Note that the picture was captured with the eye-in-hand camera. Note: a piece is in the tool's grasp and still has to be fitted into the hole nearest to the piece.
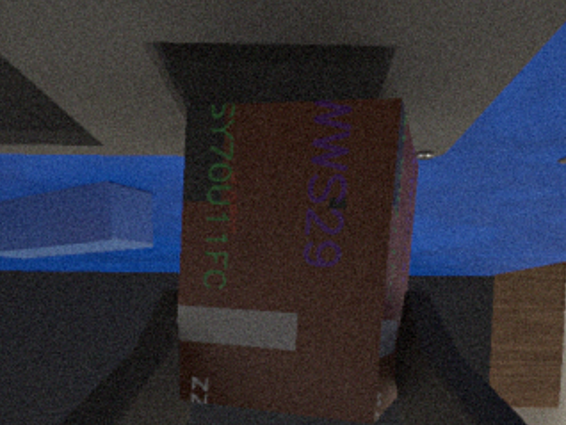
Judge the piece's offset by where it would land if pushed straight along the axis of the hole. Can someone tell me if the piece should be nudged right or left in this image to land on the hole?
It should be nudged left.
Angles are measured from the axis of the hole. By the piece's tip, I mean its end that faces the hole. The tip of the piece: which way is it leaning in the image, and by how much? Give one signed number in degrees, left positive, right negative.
-4°
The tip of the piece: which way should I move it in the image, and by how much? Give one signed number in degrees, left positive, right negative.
4°
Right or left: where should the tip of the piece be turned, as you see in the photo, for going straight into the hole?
left
